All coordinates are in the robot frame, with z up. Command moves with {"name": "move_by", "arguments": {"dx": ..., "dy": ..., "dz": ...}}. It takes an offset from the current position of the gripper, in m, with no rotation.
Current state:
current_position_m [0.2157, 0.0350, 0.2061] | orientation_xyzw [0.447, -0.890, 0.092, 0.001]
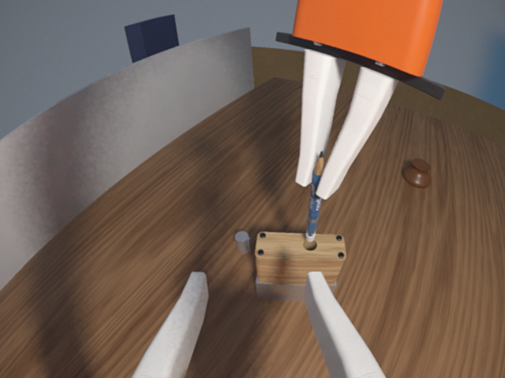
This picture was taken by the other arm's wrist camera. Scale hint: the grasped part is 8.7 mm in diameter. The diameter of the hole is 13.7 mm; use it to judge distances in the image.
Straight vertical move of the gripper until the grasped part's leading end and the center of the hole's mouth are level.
{"name": "move_by", "arguments": {"dx": 0.0000, "dy": 0.0000, "dz": -0.0053}}
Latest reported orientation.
[0.447, -0.890, 0.092, 0.001]
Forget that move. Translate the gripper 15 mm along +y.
{"name": "move_by", "arguments": {"dx": 0.0000, "dy": 0.0150, "dz": 0.0000}}
